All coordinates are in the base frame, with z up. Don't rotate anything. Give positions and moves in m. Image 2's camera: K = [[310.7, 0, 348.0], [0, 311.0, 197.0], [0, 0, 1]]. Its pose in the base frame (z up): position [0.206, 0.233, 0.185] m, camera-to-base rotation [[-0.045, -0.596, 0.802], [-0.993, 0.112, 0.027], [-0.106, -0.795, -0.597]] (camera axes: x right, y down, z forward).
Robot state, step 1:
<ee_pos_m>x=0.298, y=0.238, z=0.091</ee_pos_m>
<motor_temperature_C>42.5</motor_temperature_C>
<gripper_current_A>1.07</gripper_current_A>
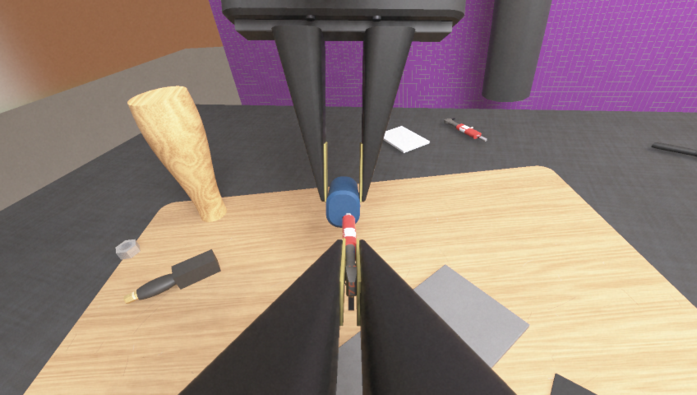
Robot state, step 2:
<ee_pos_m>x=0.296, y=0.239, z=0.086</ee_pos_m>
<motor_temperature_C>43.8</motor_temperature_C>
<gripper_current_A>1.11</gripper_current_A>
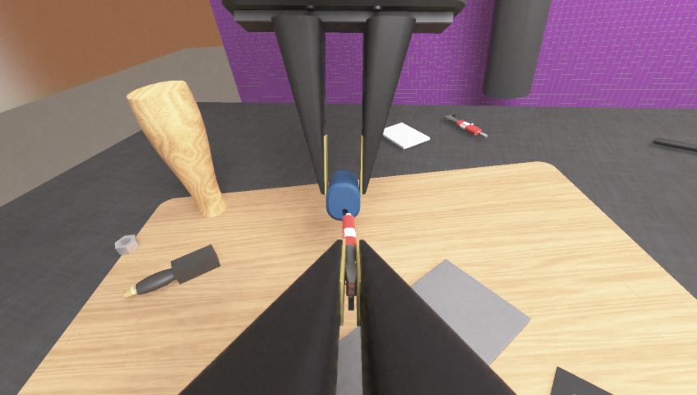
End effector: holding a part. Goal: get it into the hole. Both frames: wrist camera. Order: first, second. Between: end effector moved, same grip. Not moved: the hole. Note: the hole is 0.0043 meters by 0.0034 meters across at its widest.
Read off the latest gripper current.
1.11 A
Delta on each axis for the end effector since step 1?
x=-0.002, y=0.001, z=-0.005
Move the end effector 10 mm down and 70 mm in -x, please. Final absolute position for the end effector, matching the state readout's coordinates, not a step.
x=0.226, y=0.239, z=0.076
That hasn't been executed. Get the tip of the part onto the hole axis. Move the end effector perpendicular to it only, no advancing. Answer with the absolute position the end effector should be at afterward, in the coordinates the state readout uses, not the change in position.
x=0.296, y=0.241, z=0.087
